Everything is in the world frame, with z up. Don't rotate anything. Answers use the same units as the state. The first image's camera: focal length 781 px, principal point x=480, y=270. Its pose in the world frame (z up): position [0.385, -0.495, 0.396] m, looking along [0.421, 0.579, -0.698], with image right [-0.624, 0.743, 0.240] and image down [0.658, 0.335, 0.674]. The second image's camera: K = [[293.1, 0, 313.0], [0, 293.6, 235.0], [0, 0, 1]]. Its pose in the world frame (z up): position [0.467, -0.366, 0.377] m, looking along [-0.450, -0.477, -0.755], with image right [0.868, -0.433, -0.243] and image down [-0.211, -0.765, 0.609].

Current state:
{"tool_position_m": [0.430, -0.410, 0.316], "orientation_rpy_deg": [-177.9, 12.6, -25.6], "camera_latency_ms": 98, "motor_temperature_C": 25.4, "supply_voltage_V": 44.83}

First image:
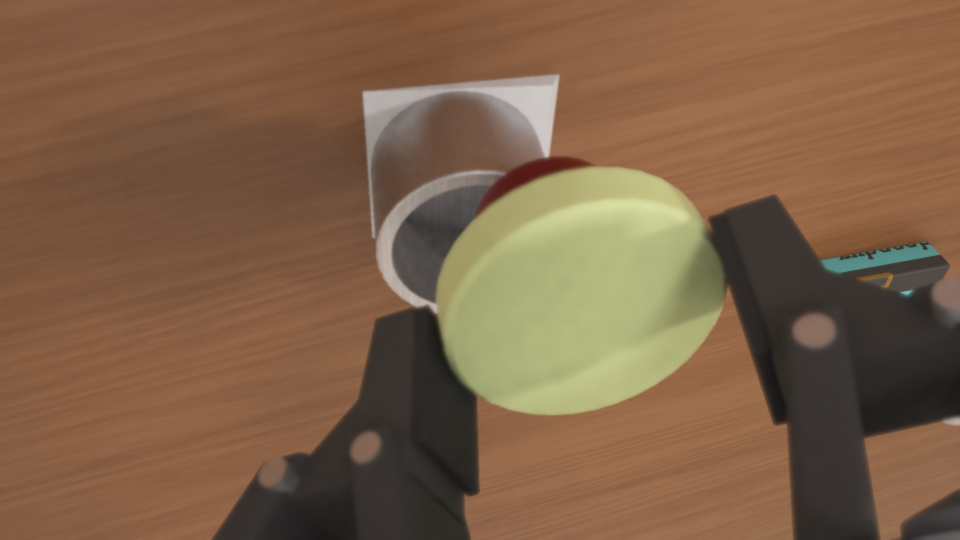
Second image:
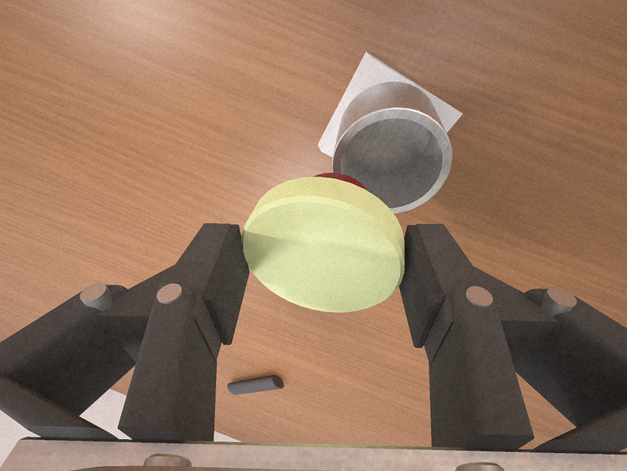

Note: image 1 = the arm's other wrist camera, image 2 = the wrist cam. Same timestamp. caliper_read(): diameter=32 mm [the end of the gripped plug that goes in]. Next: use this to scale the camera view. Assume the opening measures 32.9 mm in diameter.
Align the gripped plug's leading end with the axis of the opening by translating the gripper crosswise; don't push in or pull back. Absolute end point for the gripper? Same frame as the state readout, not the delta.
[0.450, -0.409, 0.315]
